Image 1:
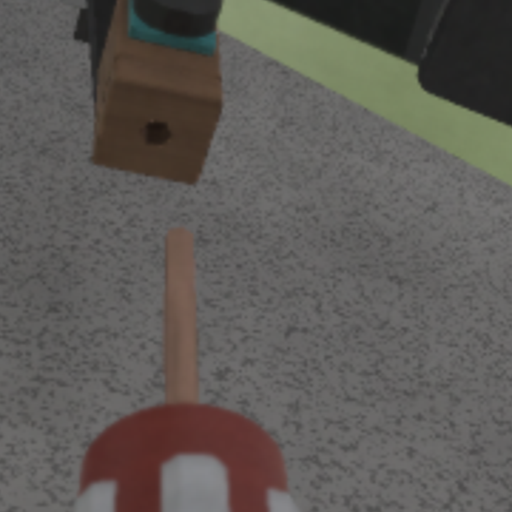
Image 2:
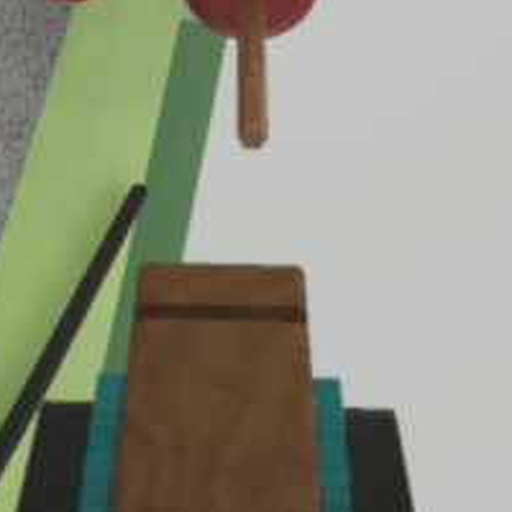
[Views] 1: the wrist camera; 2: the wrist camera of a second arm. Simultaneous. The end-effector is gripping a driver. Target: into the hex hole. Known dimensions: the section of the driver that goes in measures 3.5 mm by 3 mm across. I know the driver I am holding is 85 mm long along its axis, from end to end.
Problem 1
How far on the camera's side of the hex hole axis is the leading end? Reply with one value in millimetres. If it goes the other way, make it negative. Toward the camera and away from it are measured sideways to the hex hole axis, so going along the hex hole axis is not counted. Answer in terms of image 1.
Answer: 2
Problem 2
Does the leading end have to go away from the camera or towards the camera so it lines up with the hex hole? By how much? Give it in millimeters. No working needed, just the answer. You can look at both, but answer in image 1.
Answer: Away, 2 mm
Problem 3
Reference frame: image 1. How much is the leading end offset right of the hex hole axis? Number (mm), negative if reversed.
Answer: 3
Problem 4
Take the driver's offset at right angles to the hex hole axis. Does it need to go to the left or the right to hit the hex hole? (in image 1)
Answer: left
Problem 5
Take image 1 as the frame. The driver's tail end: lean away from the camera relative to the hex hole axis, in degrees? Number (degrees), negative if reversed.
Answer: 0
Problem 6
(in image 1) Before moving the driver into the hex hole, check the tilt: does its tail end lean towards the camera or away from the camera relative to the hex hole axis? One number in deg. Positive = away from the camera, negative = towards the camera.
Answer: 0
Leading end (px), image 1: [178, 236]
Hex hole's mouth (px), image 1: [156, 134]
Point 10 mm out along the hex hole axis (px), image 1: [156, 177]
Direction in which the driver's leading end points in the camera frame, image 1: [-0.02, -0.54, 0.84]
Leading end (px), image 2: [252, 138]
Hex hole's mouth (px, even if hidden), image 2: [220, 330]
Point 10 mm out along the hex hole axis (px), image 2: [222, 251]
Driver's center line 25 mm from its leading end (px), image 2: [251, 20]
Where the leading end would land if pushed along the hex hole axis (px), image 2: [255, 313]
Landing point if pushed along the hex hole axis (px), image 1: [176, 118]
